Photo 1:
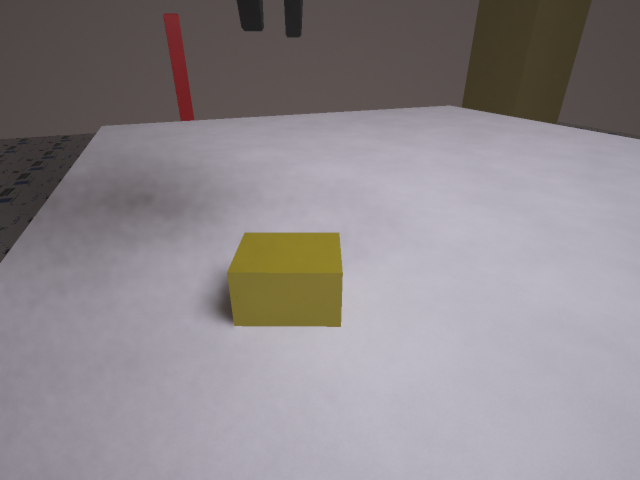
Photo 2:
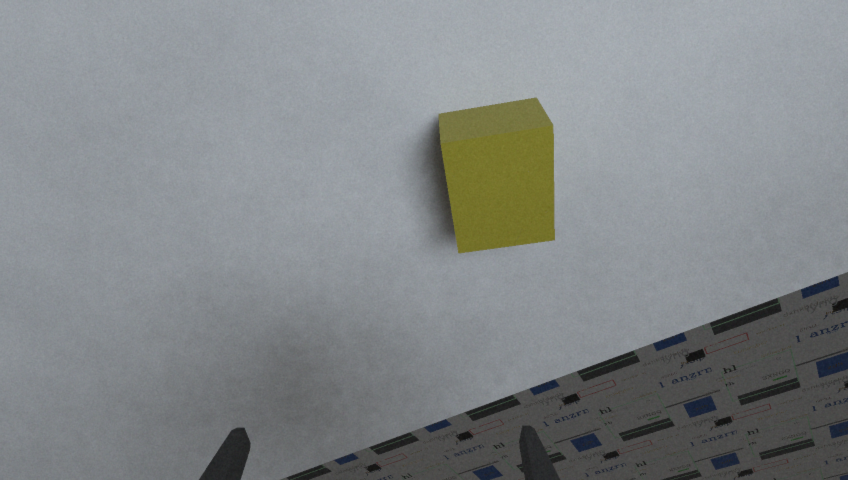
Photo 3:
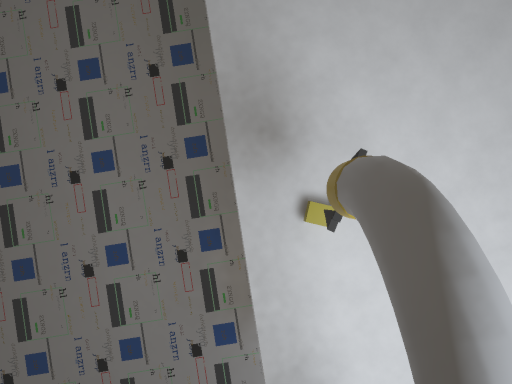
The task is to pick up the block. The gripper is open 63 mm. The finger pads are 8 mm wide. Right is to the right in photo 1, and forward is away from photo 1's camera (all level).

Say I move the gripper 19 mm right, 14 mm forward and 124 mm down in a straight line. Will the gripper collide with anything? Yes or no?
Yes
